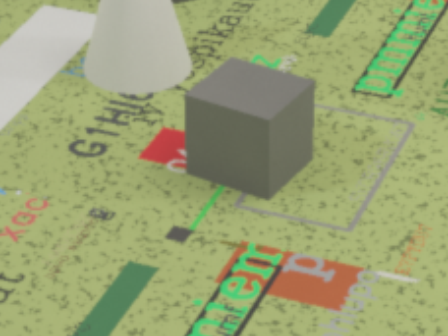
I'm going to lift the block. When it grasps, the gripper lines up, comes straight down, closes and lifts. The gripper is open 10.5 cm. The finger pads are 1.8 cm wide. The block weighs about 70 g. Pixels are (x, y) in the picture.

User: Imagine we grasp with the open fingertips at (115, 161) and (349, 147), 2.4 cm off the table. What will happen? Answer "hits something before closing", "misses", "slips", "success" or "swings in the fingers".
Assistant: slips
